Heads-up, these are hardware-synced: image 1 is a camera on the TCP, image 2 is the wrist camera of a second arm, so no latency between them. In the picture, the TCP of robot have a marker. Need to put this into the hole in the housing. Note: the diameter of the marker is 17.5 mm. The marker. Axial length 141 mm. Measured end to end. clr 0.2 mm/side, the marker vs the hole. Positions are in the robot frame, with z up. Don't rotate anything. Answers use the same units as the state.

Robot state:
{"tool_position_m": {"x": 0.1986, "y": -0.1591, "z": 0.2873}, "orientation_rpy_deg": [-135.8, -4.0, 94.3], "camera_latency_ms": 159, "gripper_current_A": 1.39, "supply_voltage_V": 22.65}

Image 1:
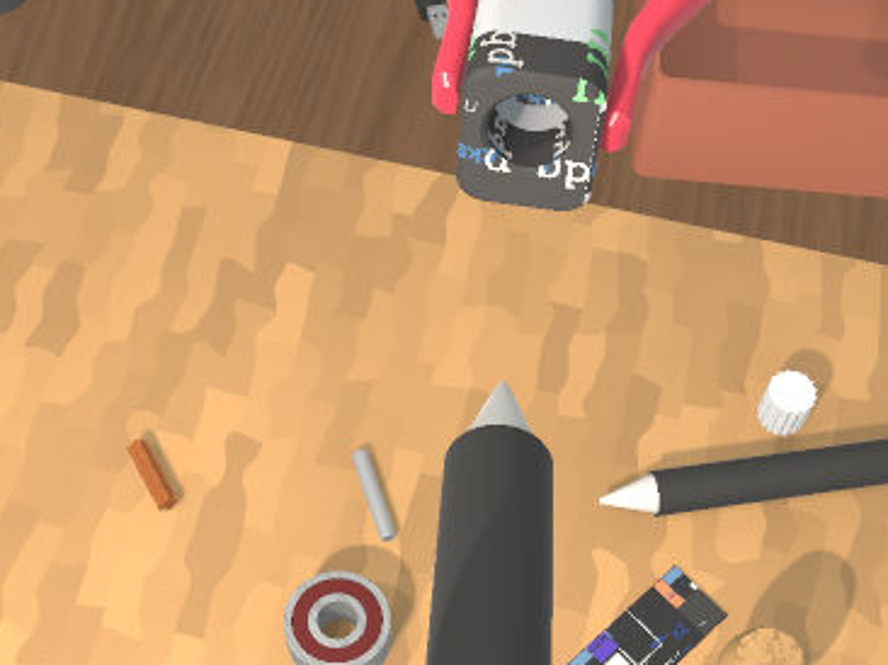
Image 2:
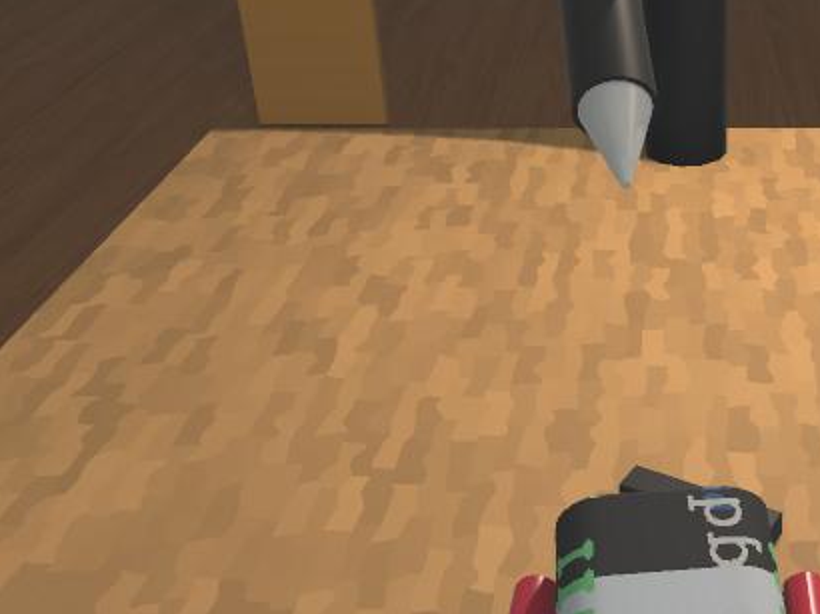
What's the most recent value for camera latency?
159 ms
